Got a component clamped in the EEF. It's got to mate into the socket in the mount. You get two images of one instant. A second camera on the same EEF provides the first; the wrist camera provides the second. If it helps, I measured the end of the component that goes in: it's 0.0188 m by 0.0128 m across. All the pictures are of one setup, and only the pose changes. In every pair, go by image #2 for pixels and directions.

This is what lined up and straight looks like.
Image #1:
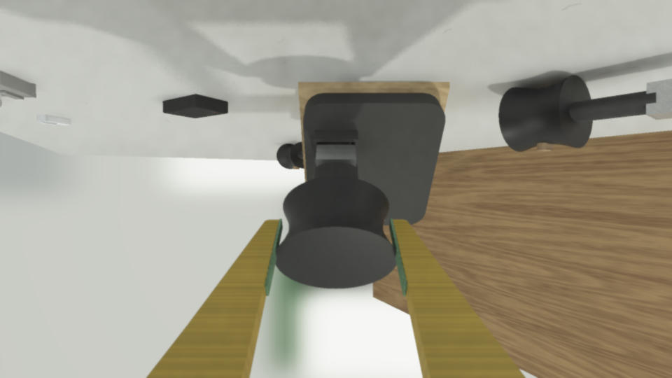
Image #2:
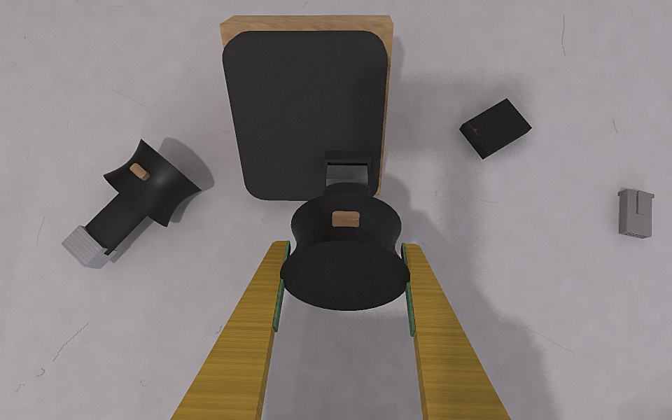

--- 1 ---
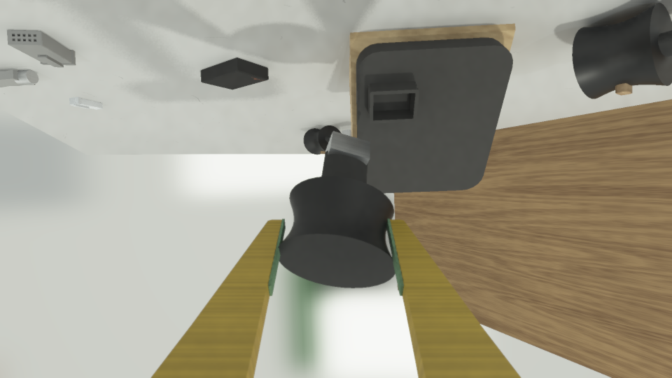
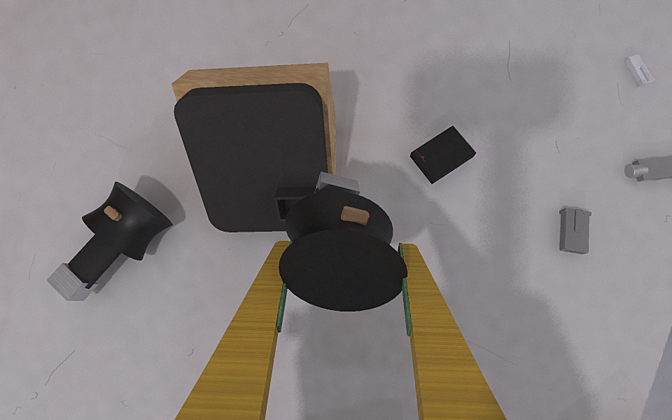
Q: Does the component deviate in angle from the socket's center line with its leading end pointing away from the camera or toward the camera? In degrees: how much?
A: Away, 8°
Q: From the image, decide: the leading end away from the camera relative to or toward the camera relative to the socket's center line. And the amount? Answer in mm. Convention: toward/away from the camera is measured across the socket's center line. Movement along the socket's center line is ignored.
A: Toward, 21 mm
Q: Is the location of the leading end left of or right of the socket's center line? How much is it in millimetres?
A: Right, 18 mm
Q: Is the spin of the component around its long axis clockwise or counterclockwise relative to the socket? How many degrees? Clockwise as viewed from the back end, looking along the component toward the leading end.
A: Clockwise, 20°
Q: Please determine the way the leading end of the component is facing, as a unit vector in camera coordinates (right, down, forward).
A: [-0.04, -0.49, 0.87]

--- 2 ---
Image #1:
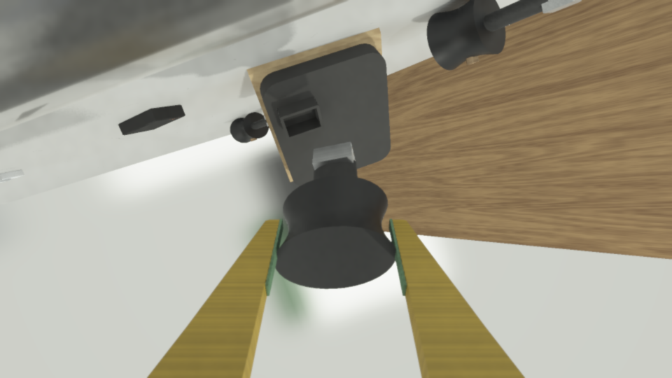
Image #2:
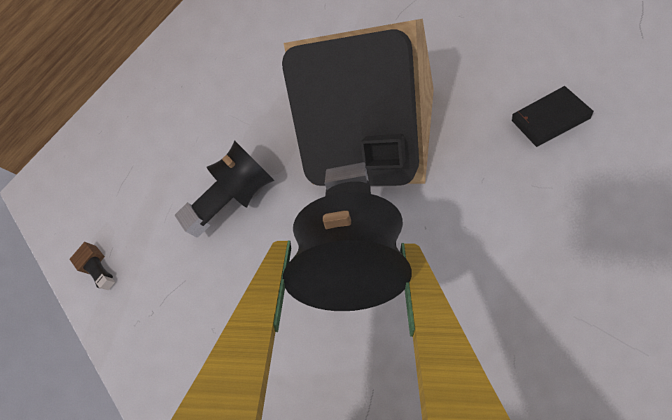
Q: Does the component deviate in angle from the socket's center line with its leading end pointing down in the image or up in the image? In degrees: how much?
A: Up, 7°
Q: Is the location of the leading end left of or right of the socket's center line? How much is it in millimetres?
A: Left, 9 mm
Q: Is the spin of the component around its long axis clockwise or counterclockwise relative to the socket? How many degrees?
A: Counterclockwise, 2°
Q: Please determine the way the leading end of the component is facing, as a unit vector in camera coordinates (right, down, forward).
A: [0.04, -0.59, 0.81]

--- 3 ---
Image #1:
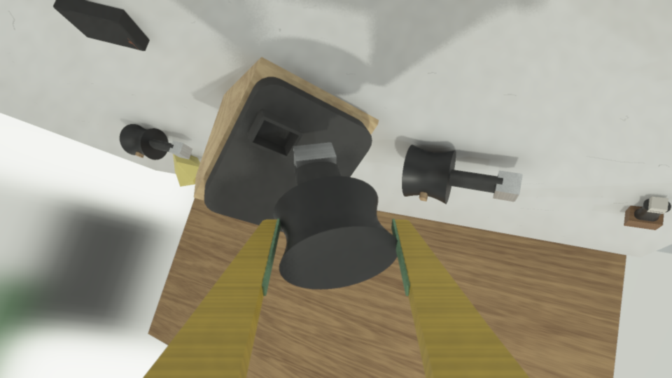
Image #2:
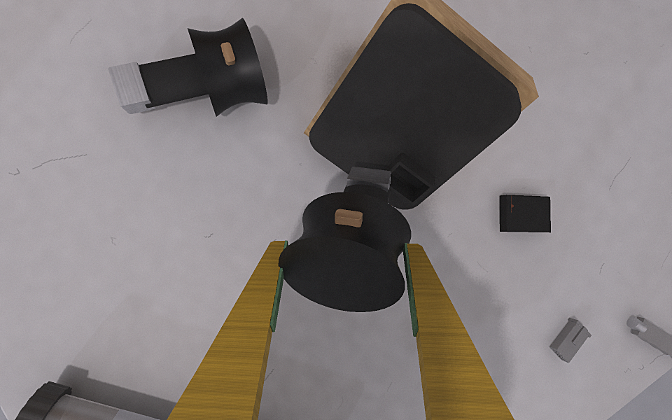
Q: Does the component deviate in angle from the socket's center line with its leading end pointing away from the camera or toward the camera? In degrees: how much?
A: Away, 5°
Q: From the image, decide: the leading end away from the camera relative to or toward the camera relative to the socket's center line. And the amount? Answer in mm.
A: Toward, 3 mm
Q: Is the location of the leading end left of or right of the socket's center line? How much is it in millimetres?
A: Left, 17 mm
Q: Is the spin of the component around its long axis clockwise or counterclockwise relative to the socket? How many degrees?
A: Counterclockwise, 33°
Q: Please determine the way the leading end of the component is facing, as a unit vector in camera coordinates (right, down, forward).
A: [0.24, -0.56, 0.80]

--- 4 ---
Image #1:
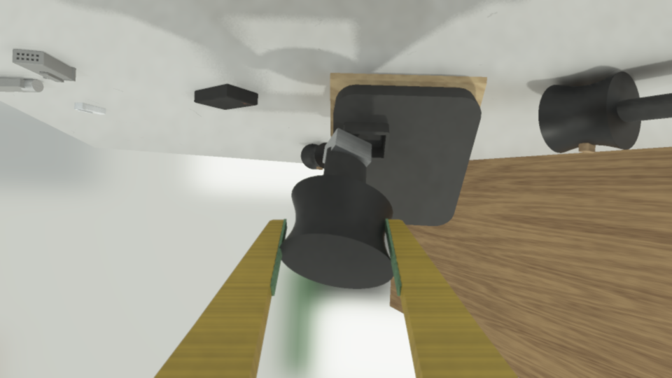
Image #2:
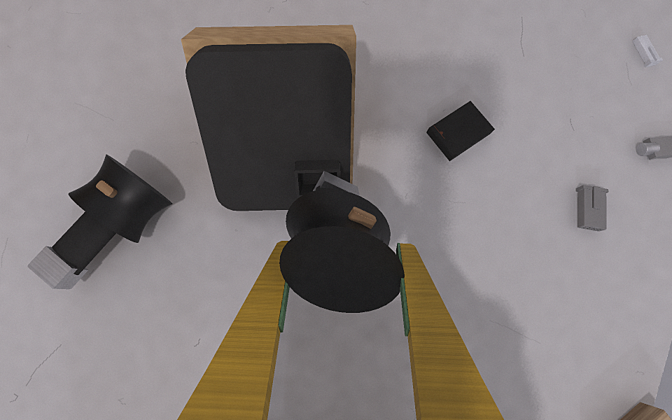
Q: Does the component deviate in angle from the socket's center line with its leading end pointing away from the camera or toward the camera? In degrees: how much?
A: Away, 9°
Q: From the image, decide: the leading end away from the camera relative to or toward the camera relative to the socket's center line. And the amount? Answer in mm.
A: Away, 2 mm
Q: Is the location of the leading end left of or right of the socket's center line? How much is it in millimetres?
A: Right, 8 mm
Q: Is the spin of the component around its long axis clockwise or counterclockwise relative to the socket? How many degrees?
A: Clockwise, 29°
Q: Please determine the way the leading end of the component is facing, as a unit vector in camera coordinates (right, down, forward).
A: [-0.04, -0.47, 0.88]

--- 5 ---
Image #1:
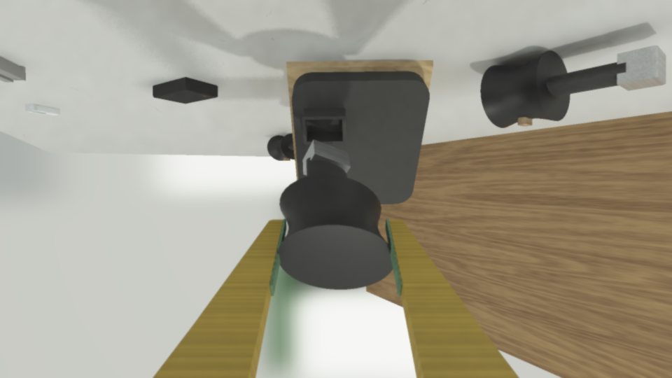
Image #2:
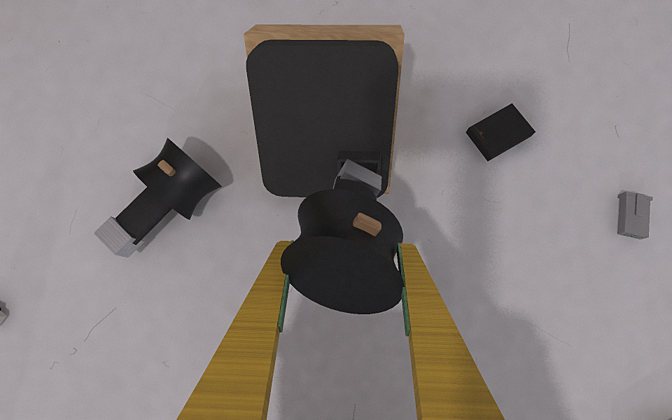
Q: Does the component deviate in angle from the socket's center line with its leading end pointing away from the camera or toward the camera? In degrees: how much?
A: 0°
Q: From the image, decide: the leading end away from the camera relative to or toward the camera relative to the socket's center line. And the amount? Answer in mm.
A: Toward, 6 mm
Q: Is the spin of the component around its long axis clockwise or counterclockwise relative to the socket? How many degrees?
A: Clockwise, 27°
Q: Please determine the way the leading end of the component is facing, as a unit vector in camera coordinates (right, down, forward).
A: [0.14, -0.58, 0.80]
